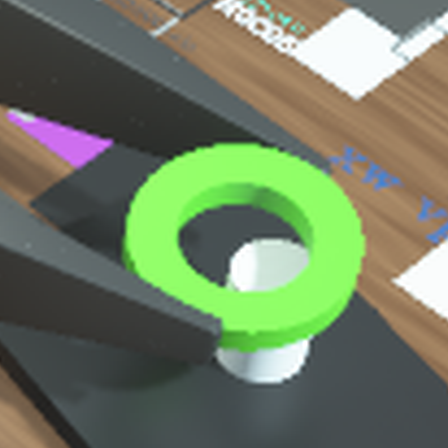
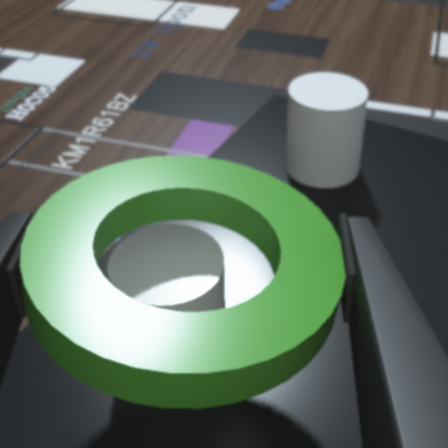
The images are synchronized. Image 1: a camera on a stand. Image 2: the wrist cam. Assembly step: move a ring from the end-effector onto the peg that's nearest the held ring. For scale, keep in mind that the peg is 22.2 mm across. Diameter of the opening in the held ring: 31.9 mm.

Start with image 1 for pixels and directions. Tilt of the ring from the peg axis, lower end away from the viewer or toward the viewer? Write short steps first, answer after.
If it were straight, the ring would be seen about 45° from end-on
It's seen about 39° from end-on
Its top leans 45 - 39 = 6° toward the viewer, so its lower end points away from the viewer
So: away
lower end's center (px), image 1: (240, 257)
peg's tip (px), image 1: (278, 273)
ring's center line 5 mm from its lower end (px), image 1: (243, 244)
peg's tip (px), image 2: (166, 261)
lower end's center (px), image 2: (185, 276)
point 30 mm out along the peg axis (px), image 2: (155, 127)
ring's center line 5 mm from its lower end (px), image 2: (187, 255)
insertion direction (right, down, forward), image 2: [-0.02, 0.84, 0.55]
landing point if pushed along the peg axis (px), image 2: (186, 294)
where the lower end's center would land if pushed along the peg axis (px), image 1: (236, 271)
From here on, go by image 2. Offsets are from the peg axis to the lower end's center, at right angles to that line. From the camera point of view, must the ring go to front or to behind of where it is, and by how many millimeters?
To behind, 9.2 mm
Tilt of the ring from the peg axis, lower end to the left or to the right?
left
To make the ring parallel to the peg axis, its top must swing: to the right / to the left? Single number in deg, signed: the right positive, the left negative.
-6
